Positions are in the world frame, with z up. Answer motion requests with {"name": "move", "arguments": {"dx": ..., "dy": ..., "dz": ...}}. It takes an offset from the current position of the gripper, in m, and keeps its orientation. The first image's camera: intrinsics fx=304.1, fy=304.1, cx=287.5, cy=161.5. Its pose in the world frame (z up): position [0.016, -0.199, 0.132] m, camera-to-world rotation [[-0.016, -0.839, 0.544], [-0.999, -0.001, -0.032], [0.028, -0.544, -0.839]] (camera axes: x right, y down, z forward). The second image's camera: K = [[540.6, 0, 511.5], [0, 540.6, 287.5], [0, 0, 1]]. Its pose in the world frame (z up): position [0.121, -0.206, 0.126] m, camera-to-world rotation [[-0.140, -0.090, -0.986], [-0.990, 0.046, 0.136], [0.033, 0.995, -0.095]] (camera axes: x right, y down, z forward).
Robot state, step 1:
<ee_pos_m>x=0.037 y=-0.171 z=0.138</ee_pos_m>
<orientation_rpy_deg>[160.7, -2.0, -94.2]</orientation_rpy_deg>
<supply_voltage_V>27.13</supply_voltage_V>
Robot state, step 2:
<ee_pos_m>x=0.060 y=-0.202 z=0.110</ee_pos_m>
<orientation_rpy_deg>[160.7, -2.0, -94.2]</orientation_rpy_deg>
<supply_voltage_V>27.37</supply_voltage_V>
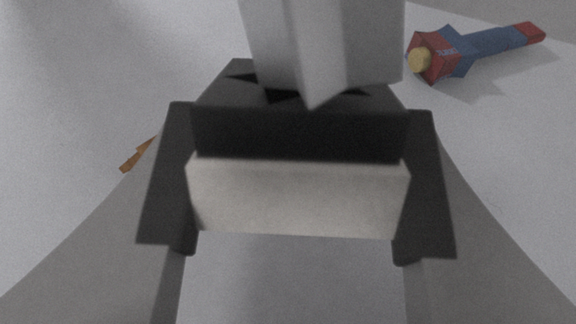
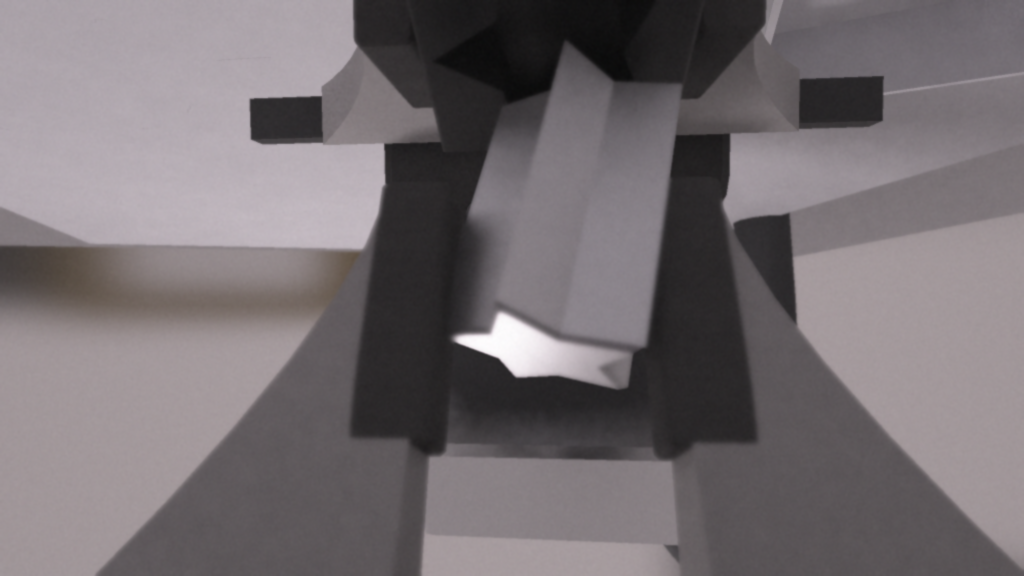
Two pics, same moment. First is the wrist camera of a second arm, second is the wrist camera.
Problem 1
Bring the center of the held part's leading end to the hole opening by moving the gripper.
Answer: {"name": "move", "arguments": {"dx": 0.005, "dy": 0.004, "dz": -0.005}}
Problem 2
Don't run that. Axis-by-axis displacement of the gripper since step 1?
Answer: x=0.023 y=-0.031 z=-0.028
